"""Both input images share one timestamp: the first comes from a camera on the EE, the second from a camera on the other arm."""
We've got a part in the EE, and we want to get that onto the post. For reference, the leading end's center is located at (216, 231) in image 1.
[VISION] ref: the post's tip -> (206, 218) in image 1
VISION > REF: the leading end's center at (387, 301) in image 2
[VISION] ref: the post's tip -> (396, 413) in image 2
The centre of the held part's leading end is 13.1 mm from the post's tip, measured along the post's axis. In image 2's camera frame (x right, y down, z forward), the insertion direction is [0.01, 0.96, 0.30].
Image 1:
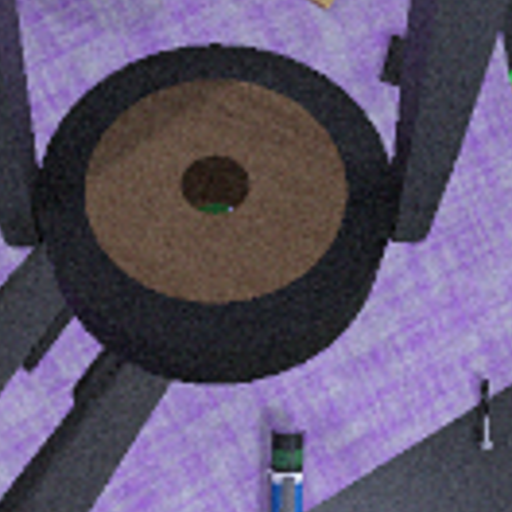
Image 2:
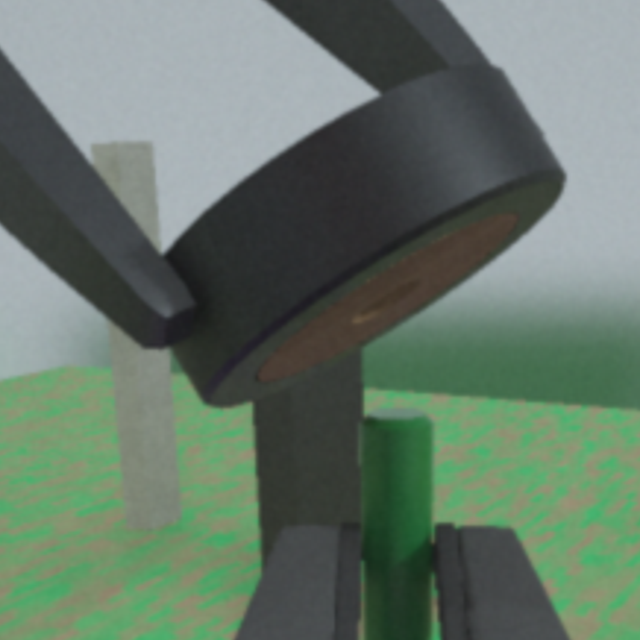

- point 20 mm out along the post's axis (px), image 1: (247, 222)
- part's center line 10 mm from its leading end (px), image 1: (215, 195)
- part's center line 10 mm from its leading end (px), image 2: (340, 224)
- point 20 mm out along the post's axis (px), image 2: (395, 235)
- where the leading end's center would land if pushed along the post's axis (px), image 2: (388, 417)
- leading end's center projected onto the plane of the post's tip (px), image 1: (191, 228)
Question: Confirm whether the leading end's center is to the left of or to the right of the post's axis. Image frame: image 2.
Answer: left
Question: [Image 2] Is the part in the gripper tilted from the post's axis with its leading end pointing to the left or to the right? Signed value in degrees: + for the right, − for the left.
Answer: +31
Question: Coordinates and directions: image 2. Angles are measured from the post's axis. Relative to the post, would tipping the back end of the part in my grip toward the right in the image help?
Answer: Yes
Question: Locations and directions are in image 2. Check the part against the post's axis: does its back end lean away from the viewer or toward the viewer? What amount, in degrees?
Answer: away, 17°
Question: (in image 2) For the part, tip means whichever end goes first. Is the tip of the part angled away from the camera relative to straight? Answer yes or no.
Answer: no
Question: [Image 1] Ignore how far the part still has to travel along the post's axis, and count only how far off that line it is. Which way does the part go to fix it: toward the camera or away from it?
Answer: Away from the camera, 2.2 mm.
